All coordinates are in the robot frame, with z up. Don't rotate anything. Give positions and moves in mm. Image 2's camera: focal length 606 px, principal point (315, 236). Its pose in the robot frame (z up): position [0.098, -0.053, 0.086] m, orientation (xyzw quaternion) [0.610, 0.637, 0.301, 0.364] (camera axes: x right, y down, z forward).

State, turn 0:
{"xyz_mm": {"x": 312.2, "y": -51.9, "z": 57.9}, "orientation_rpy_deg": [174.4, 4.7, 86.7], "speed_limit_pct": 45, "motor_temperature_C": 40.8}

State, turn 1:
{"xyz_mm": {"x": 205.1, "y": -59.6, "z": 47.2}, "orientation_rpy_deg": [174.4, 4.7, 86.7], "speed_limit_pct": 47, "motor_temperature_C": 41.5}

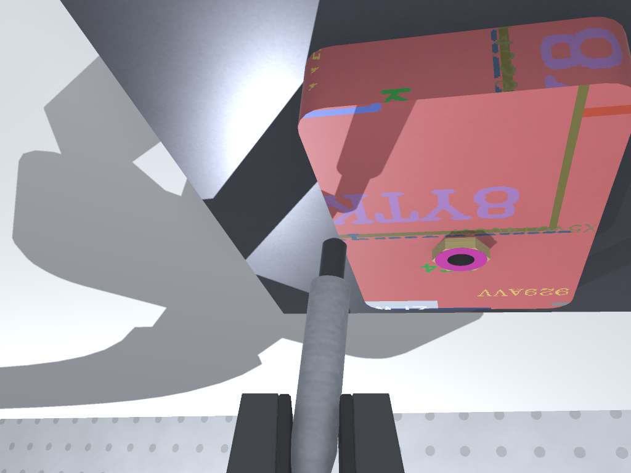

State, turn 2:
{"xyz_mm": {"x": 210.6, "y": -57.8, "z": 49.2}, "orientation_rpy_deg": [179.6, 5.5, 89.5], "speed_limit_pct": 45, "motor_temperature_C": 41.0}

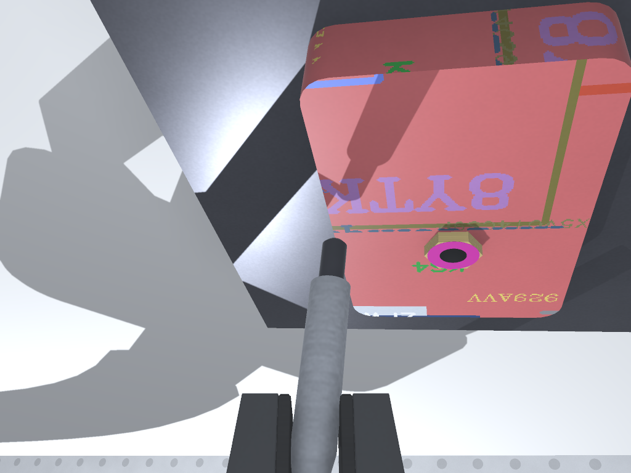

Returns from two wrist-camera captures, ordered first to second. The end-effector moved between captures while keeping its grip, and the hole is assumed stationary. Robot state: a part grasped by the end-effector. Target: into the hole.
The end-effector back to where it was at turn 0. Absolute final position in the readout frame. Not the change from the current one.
{"x": 312.2, "y": -51.9, "z": 57.9}
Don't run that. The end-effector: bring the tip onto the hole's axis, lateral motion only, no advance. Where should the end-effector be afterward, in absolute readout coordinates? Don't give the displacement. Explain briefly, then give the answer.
Now at {"x": 210.6, "y": -57.8, "z": 49.2}
Move by {"x": 8.0, "y": 27.7, "z": 0.0}
x: 210.6 + 8.0 = 218.6
y: -57.8 + 27.7 = -30.1
z: 49.2 + 0.0 = 49.2
Answer: {"x": 218.6, "y": -30.1, "z": 49.2}
